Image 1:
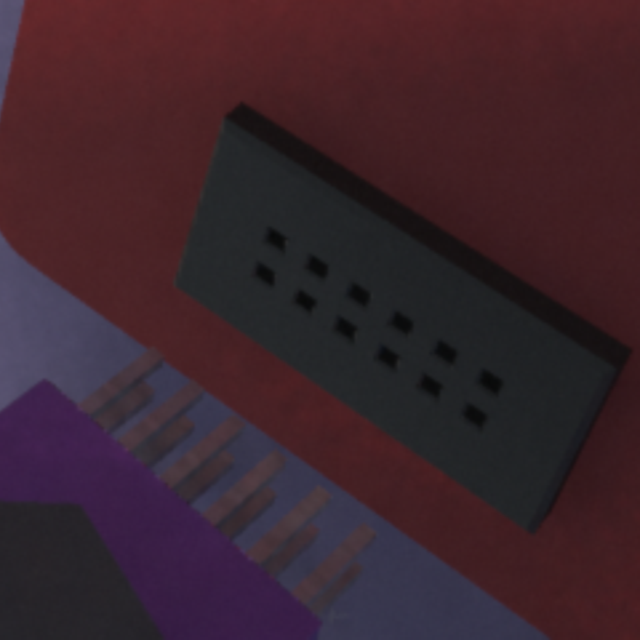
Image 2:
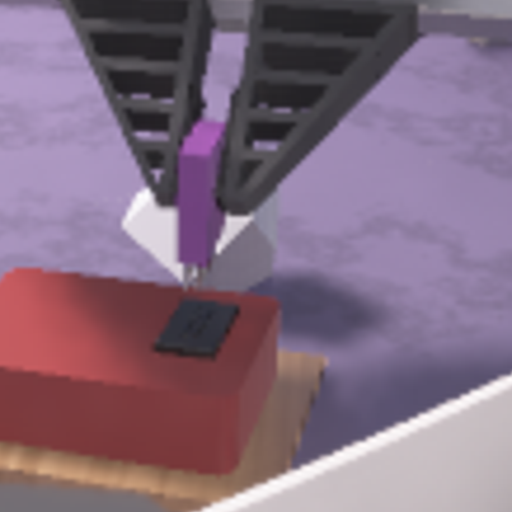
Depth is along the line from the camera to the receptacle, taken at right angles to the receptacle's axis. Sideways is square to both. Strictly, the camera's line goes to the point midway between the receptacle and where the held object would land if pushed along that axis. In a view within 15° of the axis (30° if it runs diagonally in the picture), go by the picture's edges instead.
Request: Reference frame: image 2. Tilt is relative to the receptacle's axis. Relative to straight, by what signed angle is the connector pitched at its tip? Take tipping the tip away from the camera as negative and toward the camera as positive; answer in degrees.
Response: -6°
